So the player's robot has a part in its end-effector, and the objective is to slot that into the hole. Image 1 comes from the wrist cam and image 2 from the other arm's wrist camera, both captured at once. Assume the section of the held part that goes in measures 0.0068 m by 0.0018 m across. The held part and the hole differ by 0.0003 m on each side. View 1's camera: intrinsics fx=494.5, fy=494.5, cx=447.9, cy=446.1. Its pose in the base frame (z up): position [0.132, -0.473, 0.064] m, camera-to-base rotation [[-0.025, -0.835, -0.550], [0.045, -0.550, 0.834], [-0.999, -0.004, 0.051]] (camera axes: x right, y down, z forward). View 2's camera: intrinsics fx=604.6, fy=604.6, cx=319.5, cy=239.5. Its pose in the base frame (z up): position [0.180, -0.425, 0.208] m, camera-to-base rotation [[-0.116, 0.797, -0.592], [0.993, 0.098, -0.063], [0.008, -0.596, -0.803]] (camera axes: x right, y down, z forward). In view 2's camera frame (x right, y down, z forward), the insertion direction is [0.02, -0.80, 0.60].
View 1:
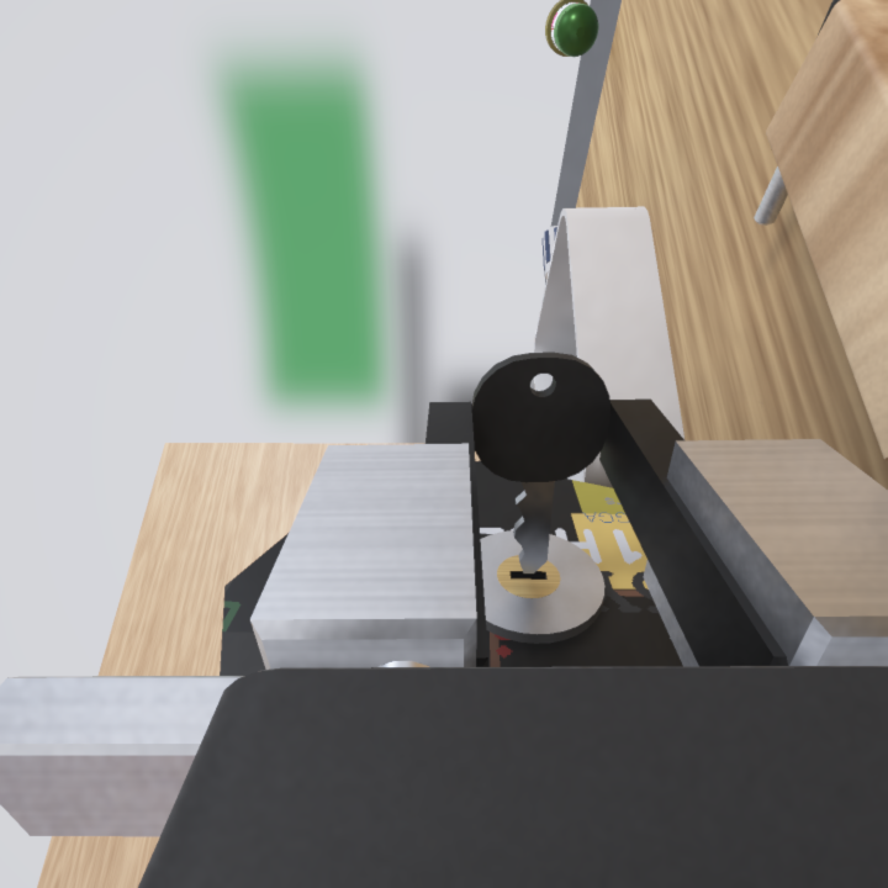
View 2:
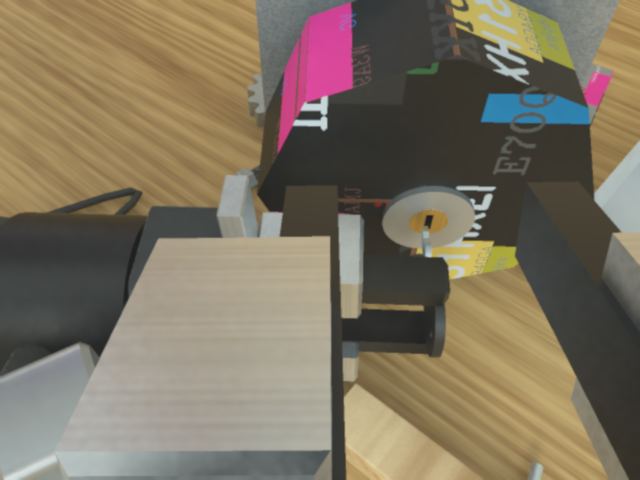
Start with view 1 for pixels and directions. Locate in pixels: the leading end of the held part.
(528, 570)
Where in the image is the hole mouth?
(528, 575)
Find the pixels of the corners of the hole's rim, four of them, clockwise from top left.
(509, 570), (545, 571), (547, 579), (510, 579)
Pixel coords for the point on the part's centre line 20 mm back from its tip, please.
(534, 484)
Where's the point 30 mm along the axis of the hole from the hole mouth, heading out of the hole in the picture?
(537, 444)
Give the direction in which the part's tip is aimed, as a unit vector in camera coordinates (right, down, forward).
[0.02, 0.88, 0.47]
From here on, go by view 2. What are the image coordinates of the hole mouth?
(428, 221)
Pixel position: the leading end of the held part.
(424, 227)
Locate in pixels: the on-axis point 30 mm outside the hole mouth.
(437, 301)
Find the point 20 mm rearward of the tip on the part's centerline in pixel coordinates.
(430, 279)
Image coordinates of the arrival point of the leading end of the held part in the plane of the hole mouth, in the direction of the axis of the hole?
(423, 221)
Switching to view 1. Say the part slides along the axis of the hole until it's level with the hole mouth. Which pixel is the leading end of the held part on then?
(527, 580)
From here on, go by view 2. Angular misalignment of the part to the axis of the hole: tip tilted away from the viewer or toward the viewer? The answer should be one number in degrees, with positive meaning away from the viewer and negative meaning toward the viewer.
0
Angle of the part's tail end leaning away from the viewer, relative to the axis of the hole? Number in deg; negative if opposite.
0
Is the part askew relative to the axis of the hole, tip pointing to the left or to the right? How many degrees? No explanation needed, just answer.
0 degrees
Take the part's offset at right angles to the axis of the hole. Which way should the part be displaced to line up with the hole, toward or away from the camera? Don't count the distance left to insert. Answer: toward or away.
away
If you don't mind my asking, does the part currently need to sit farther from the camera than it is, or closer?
farther
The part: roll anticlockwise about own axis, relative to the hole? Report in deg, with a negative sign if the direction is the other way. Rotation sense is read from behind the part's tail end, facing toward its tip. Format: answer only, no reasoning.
+2
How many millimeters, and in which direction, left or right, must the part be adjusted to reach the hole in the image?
1 mm, right
